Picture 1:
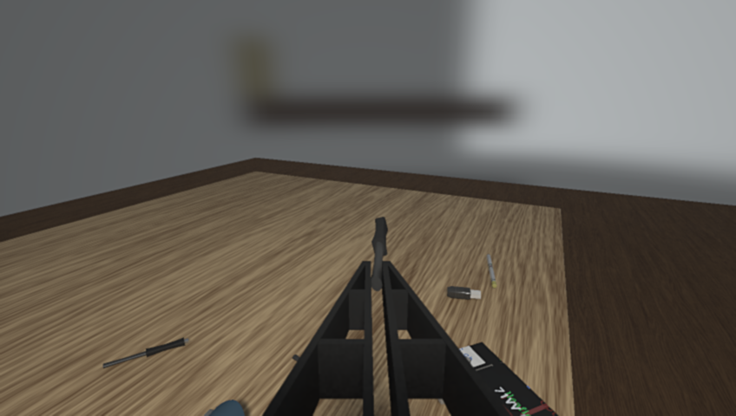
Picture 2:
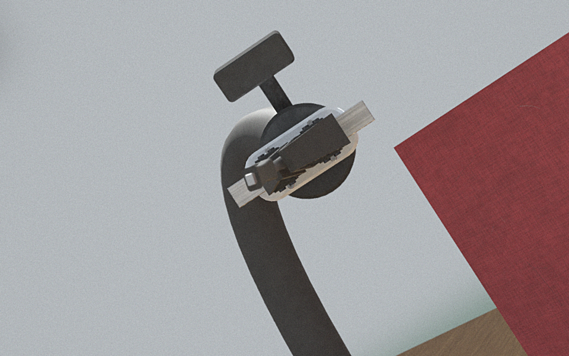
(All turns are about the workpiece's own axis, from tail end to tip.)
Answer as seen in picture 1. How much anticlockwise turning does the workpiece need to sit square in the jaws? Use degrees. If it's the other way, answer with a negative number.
-14
